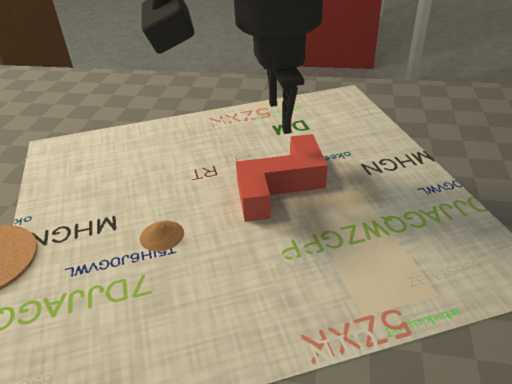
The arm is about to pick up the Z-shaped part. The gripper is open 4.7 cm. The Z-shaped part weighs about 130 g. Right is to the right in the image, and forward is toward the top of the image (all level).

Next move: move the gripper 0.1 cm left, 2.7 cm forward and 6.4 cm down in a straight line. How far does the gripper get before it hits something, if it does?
About 6.3 cm
